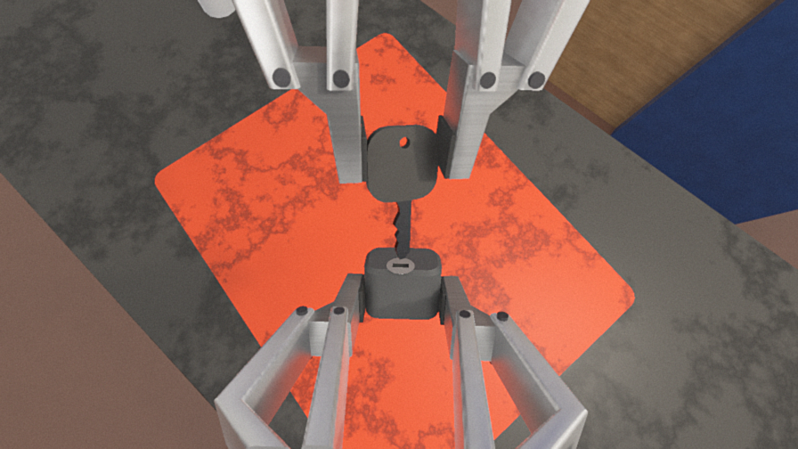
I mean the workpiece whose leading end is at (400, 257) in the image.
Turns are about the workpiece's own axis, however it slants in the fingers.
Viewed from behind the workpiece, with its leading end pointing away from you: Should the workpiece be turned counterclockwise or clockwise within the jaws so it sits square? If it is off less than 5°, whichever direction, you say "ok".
Clockwise

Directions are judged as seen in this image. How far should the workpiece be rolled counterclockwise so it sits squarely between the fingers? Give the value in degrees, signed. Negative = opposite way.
-11

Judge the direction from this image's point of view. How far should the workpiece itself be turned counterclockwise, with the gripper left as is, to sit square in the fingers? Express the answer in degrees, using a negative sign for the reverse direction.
-11
